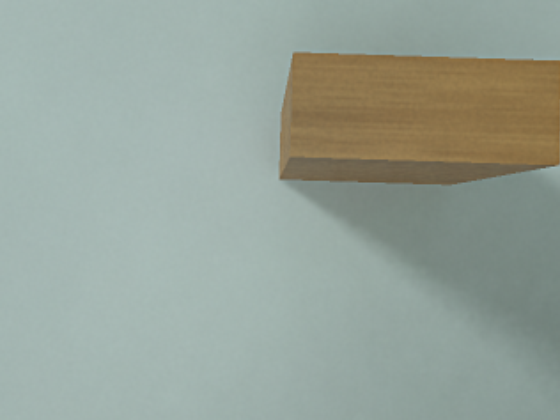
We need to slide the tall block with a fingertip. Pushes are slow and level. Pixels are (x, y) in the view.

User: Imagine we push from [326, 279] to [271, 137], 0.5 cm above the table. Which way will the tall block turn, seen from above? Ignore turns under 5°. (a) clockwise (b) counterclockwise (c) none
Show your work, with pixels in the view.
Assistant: In the view, it goes mostly up.
The center of mass is at [389, 133]. Projected to the push's height, it's at [367, 147].
The push's line passes left of the center of mass.
Pushing up, left of the center of mass, turns it clockwise.
Answer: a
